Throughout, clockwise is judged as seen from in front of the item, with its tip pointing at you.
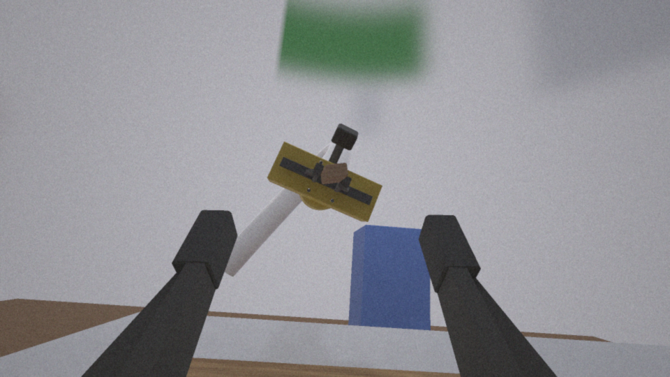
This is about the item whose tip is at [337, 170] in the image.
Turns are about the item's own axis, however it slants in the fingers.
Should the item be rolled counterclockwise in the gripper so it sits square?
no

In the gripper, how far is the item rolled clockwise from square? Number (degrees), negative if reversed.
-31
